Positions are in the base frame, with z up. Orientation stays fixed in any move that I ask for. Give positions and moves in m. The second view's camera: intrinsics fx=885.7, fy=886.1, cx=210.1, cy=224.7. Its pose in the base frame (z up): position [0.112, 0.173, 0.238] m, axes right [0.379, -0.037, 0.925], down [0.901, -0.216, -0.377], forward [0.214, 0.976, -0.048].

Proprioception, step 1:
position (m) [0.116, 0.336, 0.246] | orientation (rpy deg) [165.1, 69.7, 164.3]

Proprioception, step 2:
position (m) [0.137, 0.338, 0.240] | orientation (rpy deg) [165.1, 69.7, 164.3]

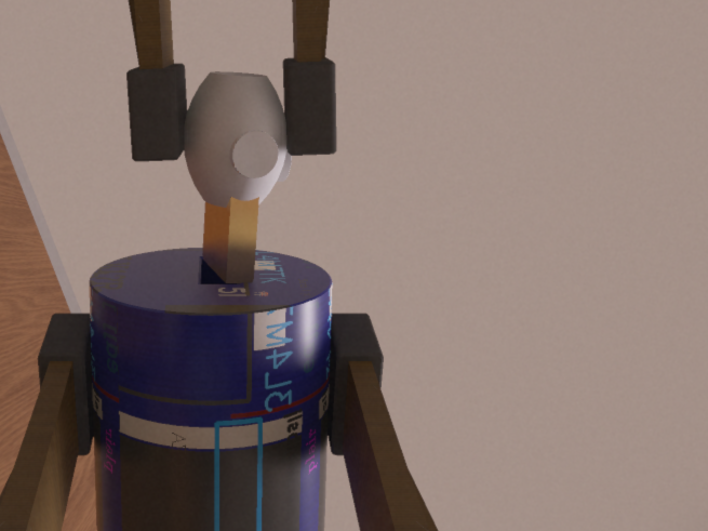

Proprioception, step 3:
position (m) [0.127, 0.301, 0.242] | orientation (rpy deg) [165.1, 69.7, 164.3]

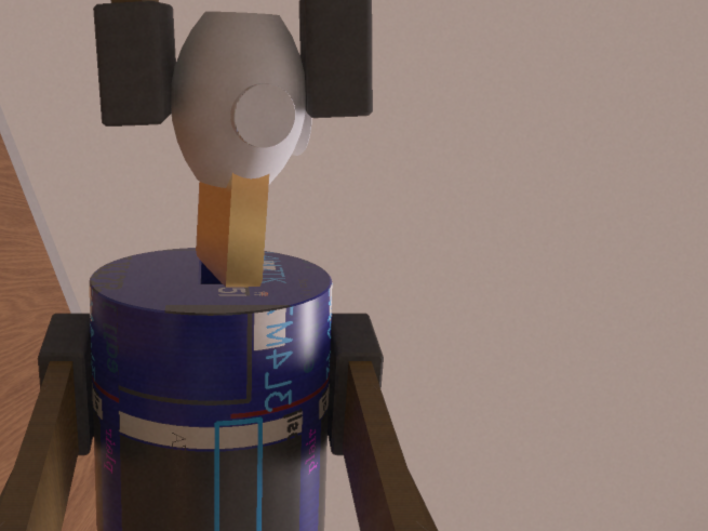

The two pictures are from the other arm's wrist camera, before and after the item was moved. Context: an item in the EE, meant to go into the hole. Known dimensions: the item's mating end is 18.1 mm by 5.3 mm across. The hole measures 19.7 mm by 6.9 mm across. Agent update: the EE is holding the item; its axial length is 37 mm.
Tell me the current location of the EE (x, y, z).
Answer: [0.127, 0.301, 0.242]
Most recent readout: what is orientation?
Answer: [165.1, 69.7, 164.3]
